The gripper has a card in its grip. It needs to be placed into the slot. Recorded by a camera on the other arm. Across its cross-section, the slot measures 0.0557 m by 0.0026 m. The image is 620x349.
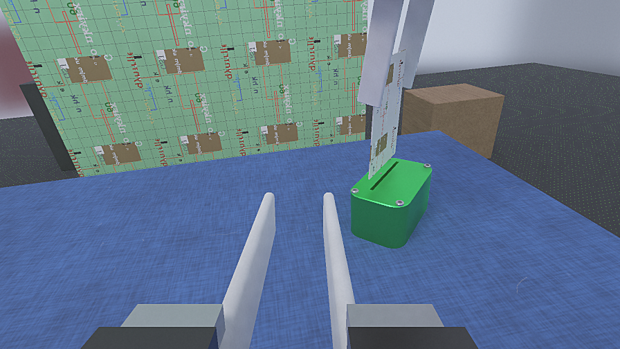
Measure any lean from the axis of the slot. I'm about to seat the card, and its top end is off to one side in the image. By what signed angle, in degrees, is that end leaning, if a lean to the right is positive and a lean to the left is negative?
2°

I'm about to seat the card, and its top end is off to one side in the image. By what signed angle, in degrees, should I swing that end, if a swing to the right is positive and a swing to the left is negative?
-2°

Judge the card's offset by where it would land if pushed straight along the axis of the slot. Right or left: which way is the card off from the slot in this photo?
It's off to the left.

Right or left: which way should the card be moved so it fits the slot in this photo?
right

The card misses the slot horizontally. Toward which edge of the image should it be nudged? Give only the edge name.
right
